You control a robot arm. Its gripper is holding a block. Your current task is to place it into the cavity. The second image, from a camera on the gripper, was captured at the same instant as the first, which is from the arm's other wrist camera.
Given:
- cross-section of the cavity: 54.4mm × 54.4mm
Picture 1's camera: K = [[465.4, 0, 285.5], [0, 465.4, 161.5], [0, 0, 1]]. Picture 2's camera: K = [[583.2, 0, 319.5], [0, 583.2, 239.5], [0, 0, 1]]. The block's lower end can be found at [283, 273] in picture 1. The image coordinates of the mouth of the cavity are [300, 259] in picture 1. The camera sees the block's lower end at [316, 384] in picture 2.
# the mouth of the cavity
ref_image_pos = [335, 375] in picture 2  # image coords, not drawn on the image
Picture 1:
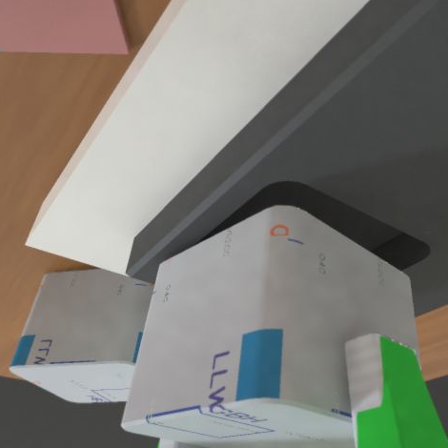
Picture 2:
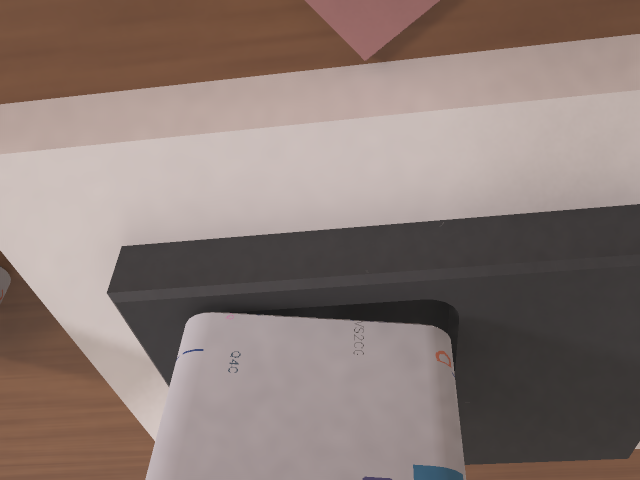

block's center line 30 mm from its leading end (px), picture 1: [277, 390]
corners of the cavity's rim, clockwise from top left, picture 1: [167, 266], [281, 172], [441, 250], [312, 314]
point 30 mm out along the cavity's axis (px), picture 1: [302, 372]
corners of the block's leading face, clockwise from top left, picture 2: [185, 310], [451, 325], [415, 440], [216, 428]
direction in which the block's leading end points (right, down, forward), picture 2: [0.06, -0.73, 0.68]
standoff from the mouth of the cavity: 3.5 mm
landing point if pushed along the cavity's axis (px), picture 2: [316, 370]
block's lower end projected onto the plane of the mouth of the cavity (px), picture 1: [284, 261]
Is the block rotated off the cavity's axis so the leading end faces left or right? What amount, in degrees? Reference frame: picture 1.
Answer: right, 2 degrees
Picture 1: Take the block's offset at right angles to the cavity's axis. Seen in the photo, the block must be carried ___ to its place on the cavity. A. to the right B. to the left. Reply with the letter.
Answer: A
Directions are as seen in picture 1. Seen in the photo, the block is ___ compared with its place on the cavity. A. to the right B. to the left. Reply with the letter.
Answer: B
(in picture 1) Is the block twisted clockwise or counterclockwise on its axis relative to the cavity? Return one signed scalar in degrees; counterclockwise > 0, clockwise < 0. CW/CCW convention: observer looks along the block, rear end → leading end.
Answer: -8
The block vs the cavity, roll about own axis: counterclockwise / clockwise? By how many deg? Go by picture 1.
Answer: clockwise, 8 degrees
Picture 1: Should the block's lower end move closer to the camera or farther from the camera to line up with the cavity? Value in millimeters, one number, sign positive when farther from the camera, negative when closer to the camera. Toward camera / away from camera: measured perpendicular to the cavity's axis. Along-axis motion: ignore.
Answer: -1.5
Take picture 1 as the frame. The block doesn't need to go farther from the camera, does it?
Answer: No, it doesn't.
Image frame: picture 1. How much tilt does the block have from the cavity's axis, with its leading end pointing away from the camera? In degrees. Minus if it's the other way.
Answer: -1
